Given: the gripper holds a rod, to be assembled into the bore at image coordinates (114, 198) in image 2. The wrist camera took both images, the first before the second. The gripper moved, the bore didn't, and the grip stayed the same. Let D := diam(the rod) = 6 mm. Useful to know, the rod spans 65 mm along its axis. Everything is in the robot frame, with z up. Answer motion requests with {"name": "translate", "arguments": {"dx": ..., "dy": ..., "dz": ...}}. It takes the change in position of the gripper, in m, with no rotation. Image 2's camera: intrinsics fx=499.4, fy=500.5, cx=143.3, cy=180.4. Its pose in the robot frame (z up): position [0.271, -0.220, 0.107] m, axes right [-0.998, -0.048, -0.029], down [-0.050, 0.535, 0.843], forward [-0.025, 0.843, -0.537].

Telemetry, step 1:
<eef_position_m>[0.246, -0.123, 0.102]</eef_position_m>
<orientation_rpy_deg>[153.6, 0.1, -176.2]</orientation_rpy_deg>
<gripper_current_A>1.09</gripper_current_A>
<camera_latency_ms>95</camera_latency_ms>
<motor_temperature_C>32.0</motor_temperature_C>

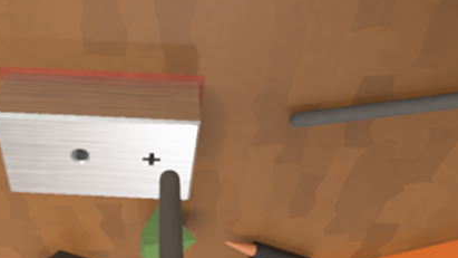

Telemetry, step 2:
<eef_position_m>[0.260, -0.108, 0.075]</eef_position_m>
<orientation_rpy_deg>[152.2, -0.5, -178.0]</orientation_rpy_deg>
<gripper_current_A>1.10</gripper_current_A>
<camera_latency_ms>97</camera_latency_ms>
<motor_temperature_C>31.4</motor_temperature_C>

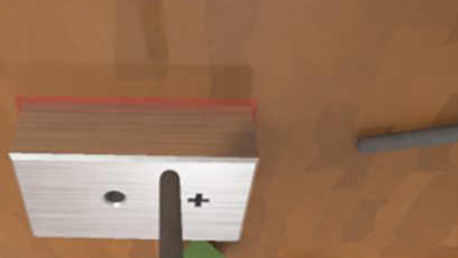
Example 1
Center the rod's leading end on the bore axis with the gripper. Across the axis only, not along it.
{"name": "translate", "arguments": {"dx": 0.016, "dy": 0.018, "dz": 0.003}}
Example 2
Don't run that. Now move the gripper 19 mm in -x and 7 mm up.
{"name": "translate", "arguments": {"dx": -0.019, "dy": 0.000, "dz": 0.007}}
